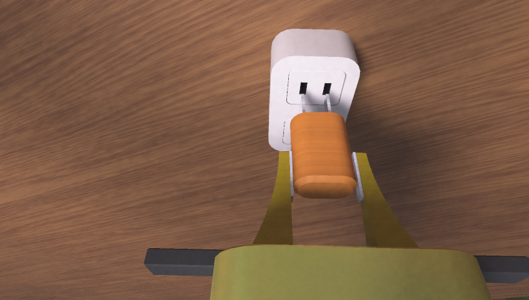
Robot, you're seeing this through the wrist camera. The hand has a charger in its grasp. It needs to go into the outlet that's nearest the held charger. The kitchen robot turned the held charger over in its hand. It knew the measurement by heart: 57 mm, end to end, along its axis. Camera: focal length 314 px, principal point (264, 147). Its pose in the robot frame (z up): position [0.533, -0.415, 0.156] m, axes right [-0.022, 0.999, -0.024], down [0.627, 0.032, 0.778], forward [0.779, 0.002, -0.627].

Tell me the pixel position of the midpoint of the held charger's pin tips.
(314, 98)
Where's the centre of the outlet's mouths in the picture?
(315, 88)
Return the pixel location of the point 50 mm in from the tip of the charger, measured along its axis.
(323, 177)
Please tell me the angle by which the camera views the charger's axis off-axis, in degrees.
42°
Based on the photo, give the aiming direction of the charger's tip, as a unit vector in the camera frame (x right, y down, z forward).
[0.02, -0.77, 0.64]
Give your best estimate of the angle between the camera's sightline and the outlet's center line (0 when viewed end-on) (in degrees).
41°
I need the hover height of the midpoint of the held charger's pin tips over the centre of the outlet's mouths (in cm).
0.75 cm
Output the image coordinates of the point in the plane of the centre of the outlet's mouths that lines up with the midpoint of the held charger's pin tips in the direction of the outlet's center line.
(313, 88)
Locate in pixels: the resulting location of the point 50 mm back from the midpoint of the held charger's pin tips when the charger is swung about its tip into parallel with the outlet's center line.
(322, 178)
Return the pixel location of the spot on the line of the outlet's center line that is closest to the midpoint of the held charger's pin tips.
(316, 98)
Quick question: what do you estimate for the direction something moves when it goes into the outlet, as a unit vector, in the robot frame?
[0.00, 0.00, -1.00]
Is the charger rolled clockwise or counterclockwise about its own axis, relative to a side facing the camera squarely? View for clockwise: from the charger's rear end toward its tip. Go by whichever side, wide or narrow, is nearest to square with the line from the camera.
clockwise
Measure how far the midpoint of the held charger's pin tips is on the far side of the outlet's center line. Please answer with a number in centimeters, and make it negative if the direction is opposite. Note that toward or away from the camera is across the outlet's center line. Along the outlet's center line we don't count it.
-0.03
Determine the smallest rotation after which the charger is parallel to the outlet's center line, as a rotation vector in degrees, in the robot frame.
[0, 1, 0]
